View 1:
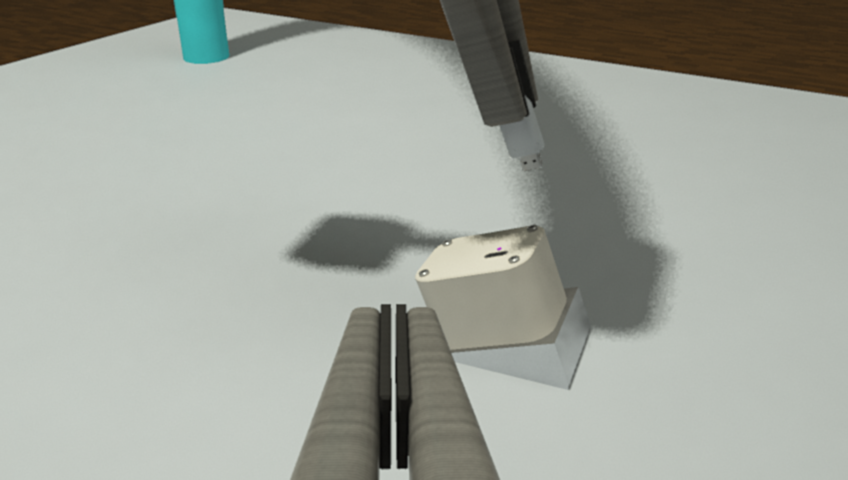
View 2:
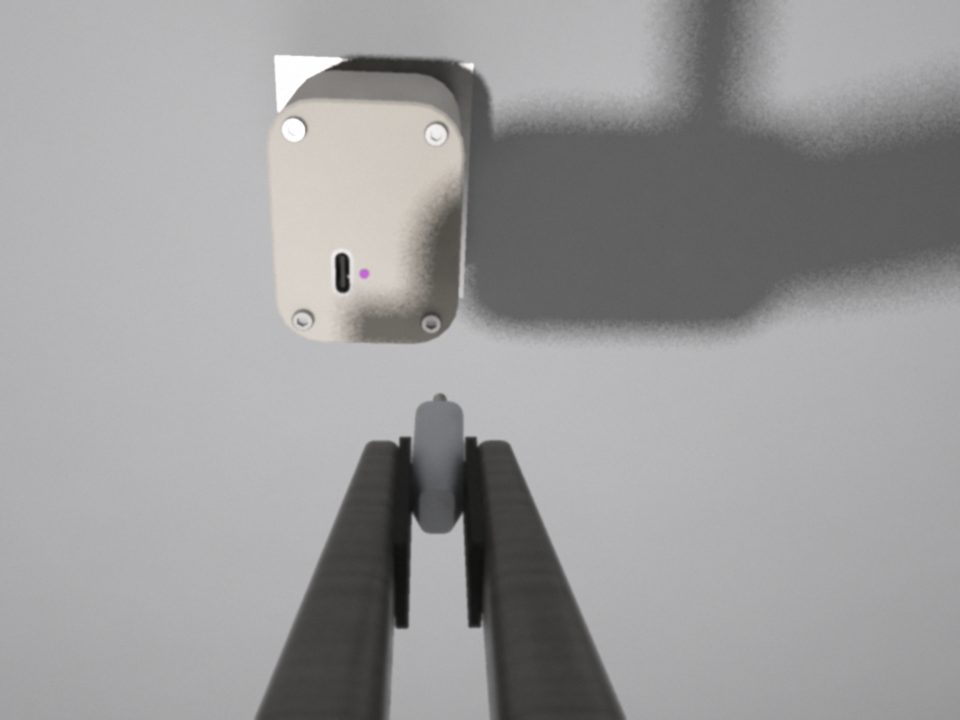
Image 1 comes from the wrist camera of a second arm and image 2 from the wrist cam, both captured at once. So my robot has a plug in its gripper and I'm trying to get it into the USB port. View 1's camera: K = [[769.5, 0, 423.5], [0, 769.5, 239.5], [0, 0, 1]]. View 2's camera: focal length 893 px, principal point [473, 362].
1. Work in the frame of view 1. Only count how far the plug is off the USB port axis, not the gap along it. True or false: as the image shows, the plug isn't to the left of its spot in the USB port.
True
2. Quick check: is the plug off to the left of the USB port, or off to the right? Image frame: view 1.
It's off to the right.
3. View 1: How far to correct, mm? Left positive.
24 mm
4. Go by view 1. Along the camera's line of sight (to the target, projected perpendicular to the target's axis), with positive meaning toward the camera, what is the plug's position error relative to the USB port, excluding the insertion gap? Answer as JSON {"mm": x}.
{"mm": -11}
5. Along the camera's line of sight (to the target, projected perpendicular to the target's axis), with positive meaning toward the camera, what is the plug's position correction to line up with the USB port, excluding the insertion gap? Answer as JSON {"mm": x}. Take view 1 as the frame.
{"mm": 11}
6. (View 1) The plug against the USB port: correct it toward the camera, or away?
toward the camera
